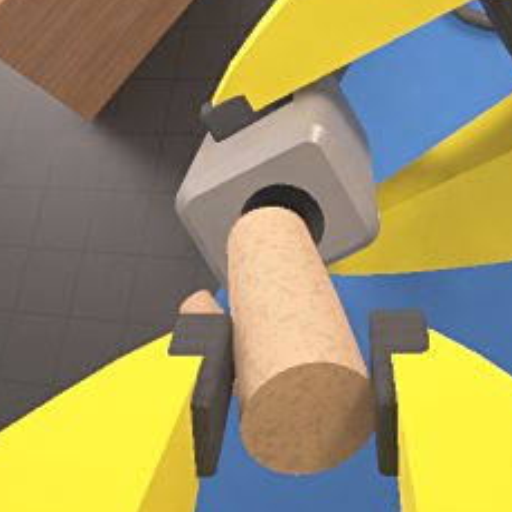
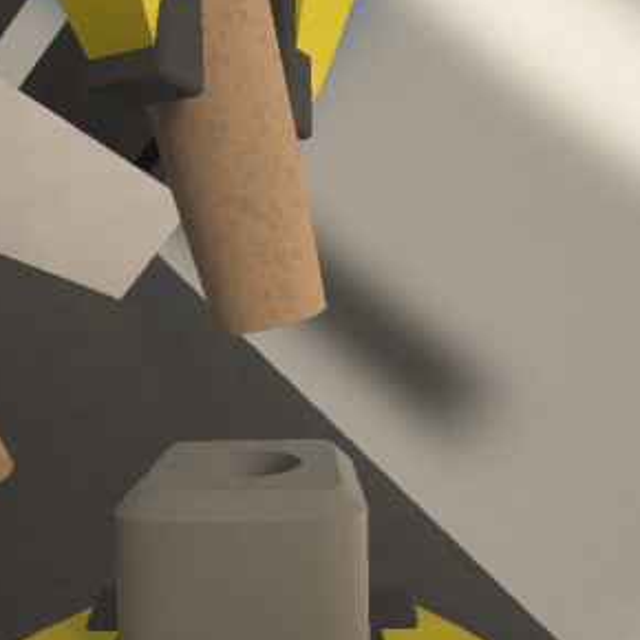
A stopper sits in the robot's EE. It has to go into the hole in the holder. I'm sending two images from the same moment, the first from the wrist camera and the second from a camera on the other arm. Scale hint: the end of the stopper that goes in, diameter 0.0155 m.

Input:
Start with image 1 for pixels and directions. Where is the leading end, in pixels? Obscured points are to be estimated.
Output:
[268, 243]

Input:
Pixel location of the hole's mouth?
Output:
[281, 224]

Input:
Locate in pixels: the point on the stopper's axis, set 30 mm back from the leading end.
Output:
[300, 376]

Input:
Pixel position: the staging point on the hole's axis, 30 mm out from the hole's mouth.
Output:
[268, 311]

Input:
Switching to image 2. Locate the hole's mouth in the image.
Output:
[237, 462]

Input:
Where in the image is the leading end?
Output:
[271, 319]

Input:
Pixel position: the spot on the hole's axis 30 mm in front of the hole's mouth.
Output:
[231, 215]

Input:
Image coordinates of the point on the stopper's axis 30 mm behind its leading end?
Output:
[208, 63]

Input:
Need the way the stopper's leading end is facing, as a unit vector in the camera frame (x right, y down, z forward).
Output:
[0.24, 0.96, 0.16]

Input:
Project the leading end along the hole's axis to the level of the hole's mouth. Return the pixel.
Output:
[274, 464]

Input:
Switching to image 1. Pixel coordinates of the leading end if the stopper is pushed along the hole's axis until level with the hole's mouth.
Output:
[276, 200]

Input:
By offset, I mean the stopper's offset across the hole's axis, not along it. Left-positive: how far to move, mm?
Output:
-2 mm

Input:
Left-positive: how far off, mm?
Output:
2 mm

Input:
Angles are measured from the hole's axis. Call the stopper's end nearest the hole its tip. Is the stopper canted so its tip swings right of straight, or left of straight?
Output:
Left

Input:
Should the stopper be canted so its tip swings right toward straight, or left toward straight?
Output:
Right

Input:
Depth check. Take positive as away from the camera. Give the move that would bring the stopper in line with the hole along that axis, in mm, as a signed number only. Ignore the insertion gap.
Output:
+4

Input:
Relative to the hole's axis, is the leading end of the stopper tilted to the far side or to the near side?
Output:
near side

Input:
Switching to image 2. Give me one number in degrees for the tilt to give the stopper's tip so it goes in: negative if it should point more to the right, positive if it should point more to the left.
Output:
+12°
